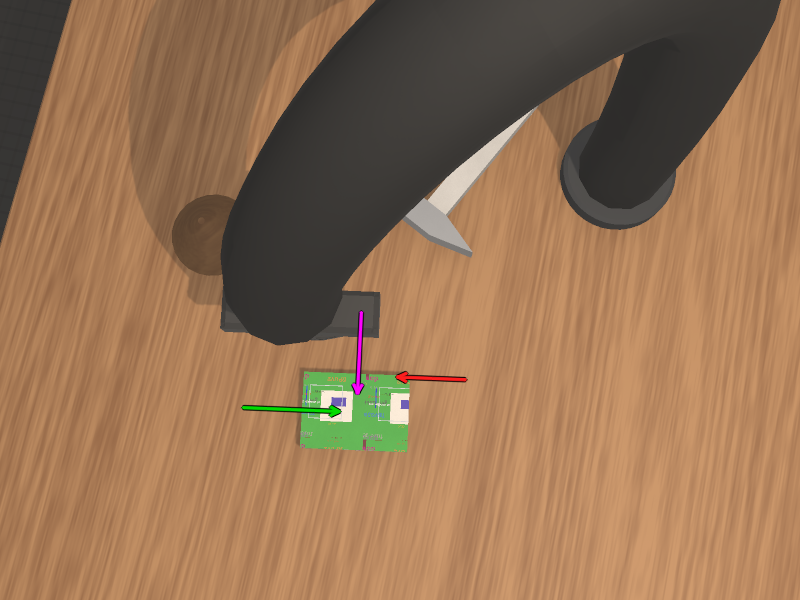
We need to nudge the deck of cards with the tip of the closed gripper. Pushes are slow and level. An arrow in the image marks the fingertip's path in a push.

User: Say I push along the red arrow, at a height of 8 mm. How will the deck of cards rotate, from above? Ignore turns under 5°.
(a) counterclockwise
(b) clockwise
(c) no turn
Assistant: a
